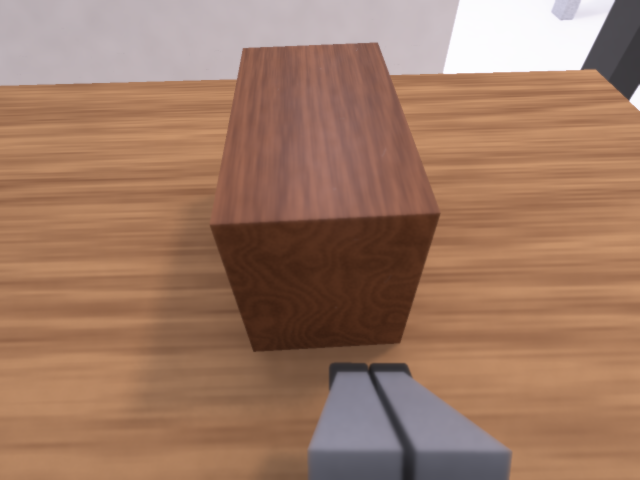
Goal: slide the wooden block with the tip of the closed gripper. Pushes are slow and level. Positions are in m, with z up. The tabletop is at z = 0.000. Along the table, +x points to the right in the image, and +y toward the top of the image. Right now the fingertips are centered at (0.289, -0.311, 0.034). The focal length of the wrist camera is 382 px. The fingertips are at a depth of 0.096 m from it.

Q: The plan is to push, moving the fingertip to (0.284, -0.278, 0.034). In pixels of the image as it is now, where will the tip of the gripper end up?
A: (341, 271)

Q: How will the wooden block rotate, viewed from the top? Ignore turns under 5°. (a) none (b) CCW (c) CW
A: a

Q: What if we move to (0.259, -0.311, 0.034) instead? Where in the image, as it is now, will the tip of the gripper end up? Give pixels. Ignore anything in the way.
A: (249, 378)

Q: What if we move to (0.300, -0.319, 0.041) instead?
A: (421, 396)

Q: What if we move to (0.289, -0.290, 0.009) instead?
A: (356, 341)
